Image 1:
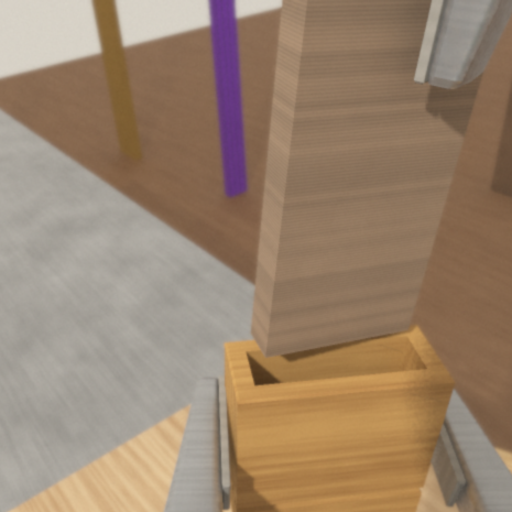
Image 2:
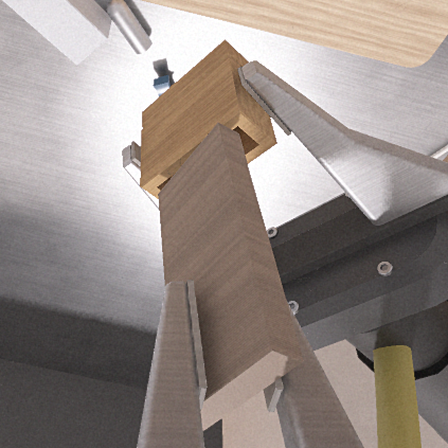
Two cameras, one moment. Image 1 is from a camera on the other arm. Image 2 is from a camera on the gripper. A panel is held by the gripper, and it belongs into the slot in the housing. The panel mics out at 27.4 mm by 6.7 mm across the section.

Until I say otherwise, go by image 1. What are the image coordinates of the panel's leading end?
[330, 332]
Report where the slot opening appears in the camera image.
[334, 359]
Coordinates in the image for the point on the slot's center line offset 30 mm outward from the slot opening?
[355, 202]
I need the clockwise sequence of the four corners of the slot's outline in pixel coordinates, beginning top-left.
[245, 351], [407, 336], [427, 368], [254, 385]
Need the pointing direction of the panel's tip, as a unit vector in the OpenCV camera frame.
[-0.03, 0.82, 0.57]
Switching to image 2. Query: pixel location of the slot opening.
[205, 166]
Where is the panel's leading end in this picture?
[196, 164]
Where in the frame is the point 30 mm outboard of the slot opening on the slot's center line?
[214, 248]
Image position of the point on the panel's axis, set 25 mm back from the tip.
[207, 229]
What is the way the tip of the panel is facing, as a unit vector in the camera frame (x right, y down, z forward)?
[0.03, -0.65, 0.76]
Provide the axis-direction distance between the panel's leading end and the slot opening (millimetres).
2.7
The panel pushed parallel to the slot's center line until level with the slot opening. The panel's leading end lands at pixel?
[196, 158]
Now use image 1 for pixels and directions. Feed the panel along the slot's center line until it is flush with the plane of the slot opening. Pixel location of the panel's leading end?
[328, 344]
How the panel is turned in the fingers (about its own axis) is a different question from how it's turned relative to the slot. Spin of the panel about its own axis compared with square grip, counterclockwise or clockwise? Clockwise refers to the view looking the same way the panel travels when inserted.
Clockwise
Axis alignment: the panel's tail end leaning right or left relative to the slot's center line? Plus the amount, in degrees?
3° right
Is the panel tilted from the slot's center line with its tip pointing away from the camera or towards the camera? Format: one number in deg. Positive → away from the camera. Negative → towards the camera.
-1
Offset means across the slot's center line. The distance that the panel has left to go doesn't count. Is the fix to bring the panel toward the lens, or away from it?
Toward the lens, 3.9 mm.
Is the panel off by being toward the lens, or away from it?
Away from the lens, 3.9 mm.
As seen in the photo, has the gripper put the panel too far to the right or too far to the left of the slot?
It has put it too far to the left.
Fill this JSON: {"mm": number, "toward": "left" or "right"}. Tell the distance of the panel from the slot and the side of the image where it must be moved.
{"mm": 1.3, "toward": "right"}
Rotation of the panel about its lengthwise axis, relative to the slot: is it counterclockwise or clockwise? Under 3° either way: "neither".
Counterclockwise
